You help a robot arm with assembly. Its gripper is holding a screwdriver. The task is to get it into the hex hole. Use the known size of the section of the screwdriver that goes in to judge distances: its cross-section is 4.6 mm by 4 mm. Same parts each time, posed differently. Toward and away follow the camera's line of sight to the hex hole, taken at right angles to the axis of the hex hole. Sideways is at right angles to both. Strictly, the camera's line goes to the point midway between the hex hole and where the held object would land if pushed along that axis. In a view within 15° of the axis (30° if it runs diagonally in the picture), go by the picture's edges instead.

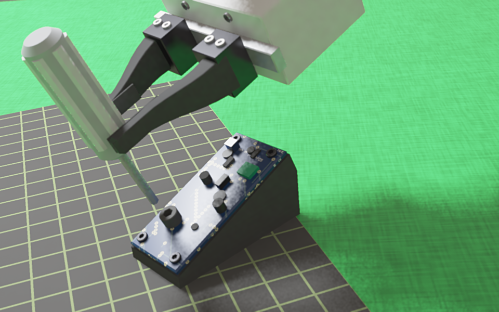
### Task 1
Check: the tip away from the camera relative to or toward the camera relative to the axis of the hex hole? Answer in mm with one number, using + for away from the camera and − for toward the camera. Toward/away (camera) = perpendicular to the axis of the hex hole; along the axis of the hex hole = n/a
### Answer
+6

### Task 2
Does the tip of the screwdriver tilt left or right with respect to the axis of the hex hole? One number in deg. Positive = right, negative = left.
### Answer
0

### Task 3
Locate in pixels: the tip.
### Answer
[155, 202]

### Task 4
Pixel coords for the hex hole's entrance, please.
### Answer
[167, 212]

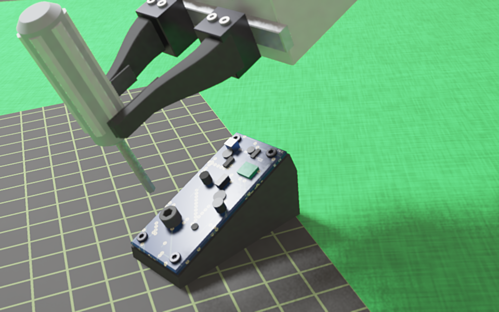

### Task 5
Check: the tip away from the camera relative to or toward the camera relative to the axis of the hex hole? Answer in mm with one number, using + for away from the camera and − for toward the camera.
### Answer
-3

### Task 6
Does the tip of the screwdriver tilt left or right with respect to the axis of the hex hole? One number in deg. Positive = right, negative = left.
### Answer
-1

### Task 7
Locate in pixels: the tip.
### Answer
[151, 190]

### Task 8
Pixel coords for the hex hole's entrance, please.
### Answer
[167, 212]

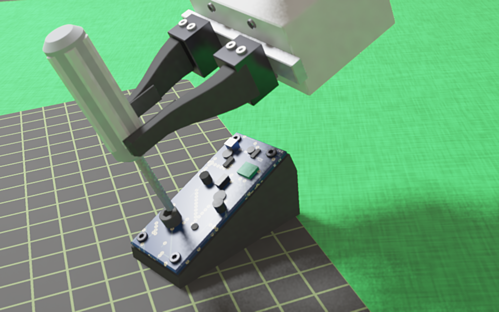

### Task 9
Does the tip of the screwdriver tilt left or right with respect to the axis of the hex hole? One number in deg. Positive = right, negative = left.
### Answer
-2

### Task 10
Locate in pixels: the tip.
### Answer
[170, 208]

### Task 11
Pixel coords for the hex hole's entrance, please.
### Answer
[167, 212]

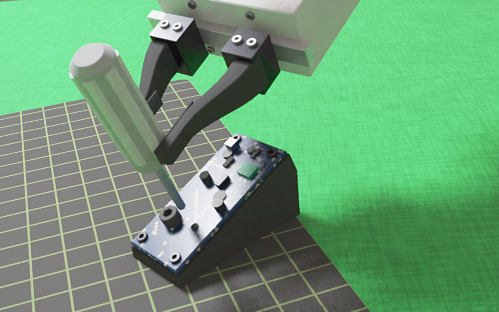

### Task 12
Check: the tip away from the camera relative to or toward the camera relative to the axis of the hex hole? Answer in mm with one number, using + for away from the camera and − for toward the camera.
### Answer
-5

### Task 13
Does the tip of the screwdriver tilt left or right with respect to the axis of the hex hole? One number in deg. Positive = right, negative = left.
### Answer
-1

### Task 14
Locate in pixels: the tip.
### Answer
[181, 207]

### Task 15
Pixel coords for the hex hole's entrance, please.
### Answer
[167, 212]

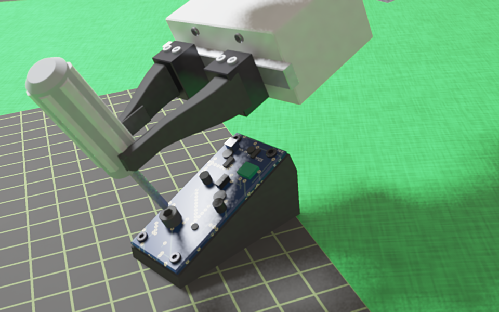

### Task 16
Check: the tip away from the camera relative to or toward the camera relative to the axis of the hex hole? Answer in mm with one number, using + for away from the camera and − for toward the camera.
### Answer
+2

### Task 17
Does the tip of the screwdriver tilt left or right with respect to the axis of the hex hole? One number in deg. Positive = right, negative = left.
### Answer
+5

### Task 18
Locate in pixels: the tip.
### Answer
[165, 206]

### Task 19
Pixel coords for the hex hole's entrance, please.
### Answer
[167, 212]

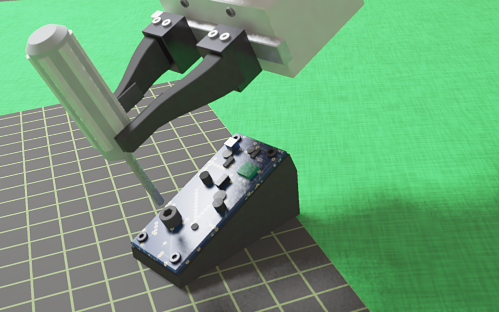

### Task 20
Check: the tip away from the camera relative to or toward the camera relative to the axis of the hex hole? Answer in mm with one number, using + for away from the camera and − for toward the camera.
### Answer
0

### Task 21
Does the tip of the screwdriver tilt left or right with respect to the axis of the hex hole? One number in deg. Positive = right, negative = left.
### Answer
0

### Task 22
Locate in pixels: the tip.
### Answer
[160, 202]

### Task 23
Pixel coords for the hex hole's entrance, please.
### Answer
[167, 212]

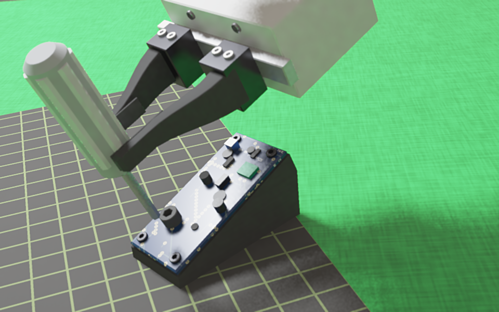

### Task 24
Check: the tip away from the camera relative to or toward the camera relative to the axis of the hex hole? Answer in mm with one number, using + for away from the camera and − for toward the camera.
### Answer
-7

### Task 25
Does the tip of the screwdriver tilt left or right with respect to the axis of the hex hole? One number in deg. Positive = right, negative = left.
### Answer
-1

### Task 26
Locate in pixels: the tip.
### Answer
[156, 216]

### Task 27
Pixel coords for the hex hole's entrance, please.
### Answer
[167, 212]

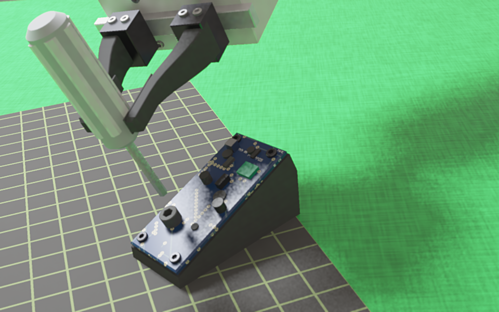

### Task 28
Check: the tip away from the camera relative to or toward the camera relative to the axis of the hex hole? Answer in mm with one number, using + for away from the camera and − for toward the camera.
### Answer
+2

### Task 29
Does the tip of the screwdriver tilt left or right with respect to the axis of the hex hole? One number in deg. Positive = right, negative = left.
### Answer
+1

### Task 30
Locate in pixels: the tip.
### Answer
[163, 193]

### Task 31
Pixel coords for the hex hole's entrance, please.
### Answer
[167, 212]
